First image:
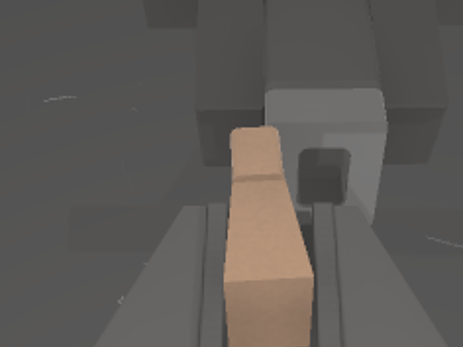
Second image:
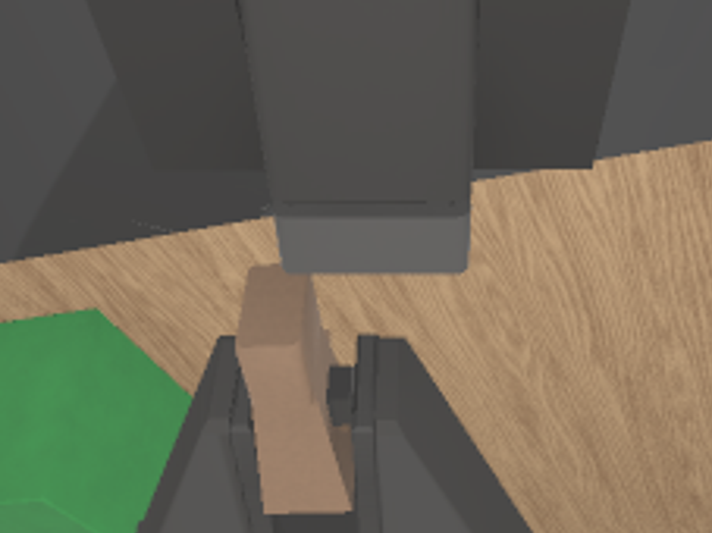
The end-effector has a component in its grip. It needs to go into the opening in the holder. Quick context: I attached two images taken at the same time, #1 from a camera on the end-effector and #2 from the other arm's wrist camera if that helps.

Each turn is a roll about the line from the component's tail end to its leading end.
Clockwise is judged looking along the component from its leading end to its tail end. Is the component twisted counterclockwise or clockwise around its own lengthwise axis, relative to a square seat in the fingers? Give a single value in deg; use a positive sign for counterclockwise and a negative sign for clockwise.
0
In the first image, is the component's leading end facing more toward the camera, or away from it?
Away
